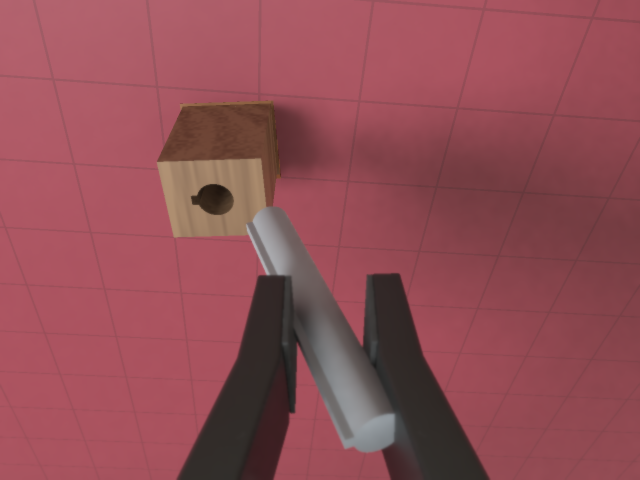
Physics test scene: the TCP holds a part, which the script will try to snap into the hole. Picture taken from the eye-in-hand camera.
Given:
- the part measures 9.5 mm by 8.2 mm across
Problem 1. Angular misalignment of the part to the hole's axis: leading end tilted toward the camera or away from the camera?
away

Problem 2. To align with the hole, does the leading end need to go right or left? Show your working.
Leading end at (270, 222), hole at (215, 199)
Gap along the axis ≈ 8.6 mm
Pushed straight in, it lands at (272, 201)
Its miss has a component of 56.6 px right
Scale that way ≈ 4.27 px/mm
Offset = 56.6 / 4.27 = 13.3 mm
Answer: left

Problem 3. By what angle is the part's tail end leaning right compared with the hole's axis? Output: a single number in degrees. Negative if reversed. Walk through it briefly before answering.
Leading end at (270, 222)
50 mm back along its center line: (354, 385)
If it were straight, that would be at (247, 403)
The difference has a component of 101.5 px right
At about 6.26 px/mm, that's 101.5 / 6.26 = 16.2 mm
Its tail end leans asin(16.2 / 50) = 19° that way, so its leading end points left
Answer: 19

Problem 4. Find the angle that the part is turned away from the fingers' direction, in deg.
22°

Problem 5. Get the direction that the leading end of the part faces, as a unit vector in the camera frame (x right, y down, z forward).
[-0.33, -0.54, 0.77]
